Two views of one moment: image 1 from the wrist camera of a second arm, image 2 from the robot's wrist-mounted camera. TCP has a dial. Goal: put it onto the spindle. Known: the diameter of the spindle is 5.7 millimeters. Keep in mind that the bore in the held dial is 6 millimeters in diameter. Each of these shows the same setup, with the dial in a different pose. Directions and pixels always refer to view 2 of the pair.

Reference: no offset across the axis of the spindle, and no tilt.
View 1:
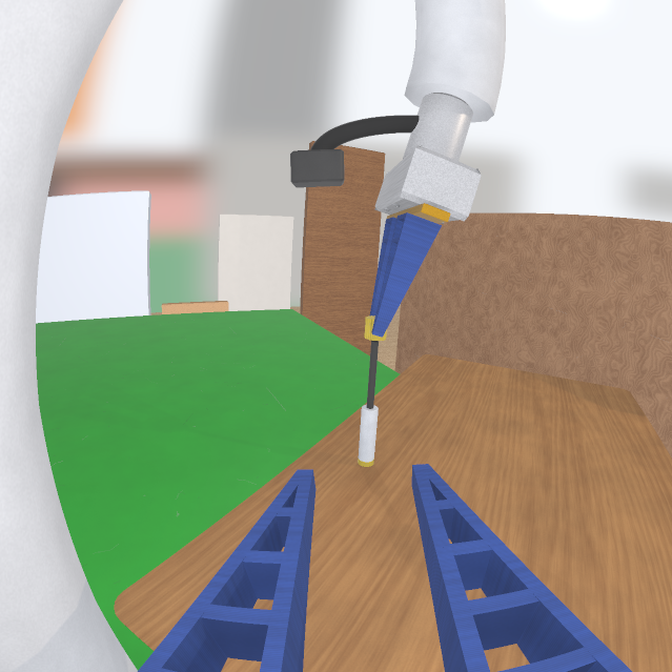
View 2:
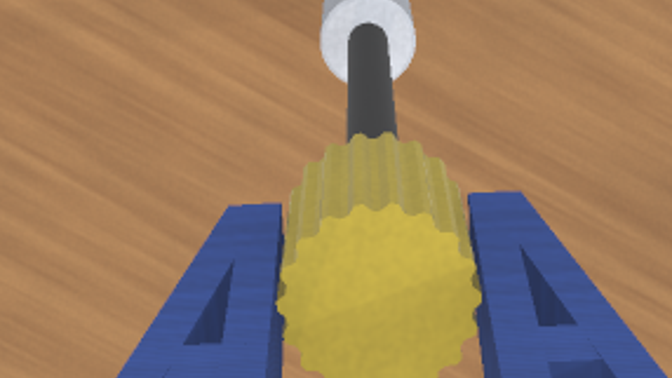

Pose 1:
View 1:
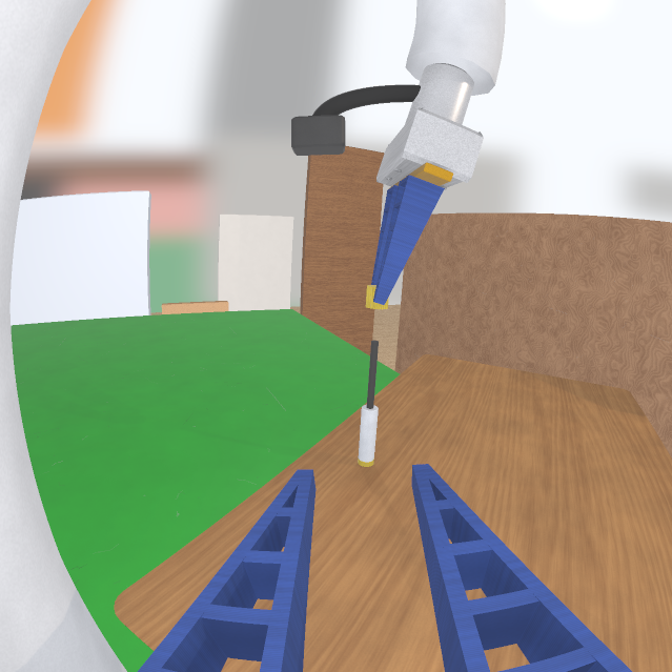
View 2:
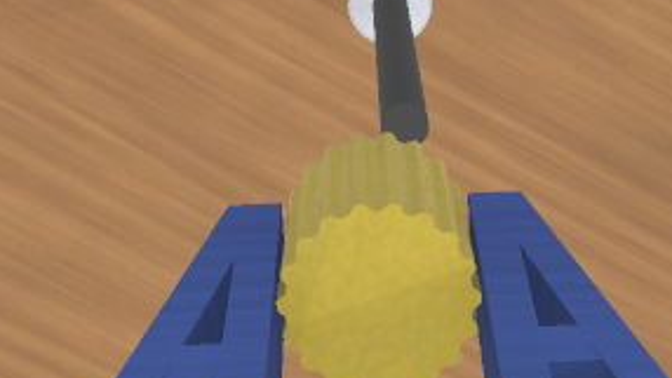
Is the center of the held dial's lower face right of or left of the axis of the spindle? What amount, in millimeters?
left, 3.8 mm
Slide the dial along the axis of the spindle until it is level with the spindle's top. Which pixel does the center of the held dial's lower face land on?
(371, 118)

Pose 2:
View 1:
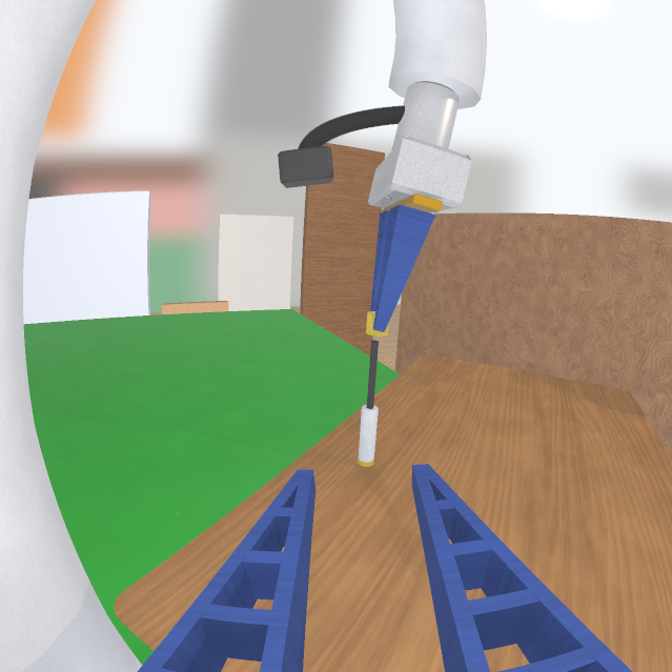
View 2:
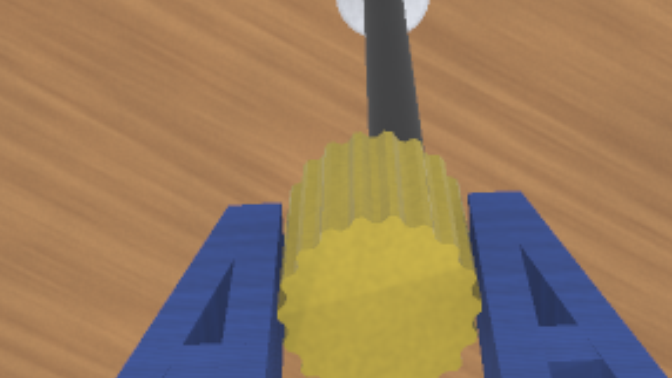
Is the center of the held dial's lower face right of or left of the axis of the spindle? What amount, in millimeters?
left, 2.5 mm
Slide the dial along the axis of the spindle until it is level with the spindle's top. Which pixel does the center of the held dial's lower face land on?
(374, 181)
